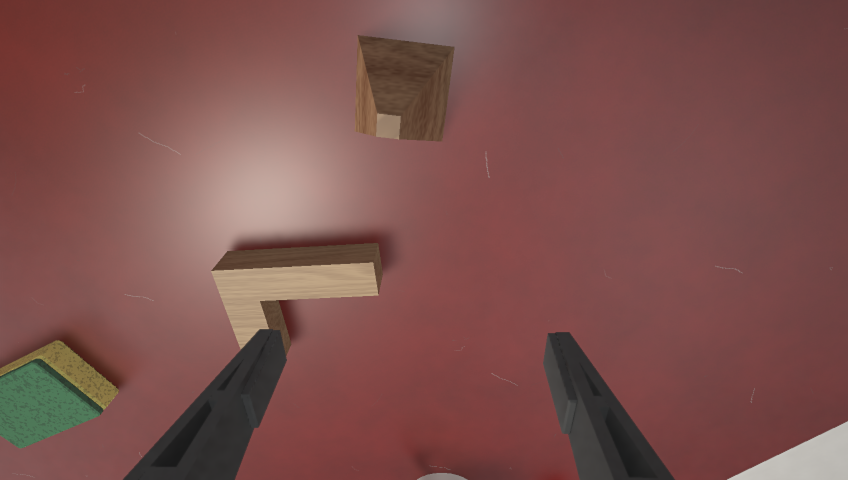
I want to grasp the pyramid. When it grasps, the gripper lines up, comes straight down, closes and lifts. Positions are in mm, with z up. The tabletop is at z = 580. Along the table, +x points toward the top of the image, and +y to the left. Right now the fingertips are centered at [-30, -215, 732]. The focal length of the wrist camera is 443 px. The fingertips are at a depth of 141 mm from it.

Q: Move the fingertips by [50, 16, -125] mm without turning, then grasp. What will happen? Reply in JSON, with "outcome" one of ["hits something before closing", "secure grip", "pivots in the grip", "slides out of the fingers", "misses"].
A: {"outcome": "secure grip"}

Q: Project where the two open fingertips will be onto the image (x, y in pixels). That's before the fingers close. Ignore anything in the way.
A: [314, 100] and [476, 99]

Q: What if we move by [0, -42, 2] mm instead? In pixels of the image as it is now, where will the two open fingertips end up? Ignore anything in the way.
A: [415, 351] and [684, 354]

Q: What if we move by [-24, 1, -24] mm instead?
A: [310, 349] and [522, 351]

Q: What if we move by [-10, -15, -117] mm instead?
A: [377, 214] and [526, 214]

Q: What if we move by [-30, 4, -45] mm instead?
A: [316, 325] and [504, 327]
